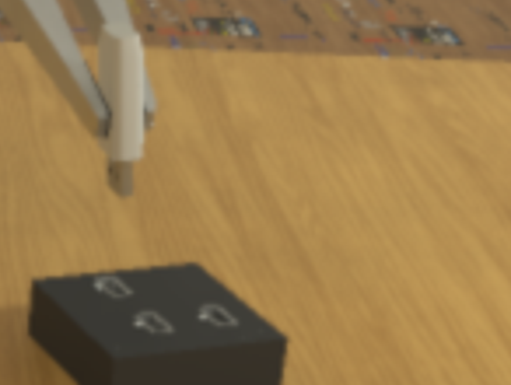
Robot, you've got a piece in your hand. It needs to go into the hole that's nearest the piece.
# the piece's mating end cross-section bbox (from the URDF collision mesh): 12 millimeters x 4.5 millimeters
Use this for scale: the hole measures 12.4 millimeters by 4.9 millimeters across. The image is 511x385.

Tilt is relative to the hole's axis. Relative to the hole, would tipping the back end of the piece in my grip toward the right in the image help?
Yes

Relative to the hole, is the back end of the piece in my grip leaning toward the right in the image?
No

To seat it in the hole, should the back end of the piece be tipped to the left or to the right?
right
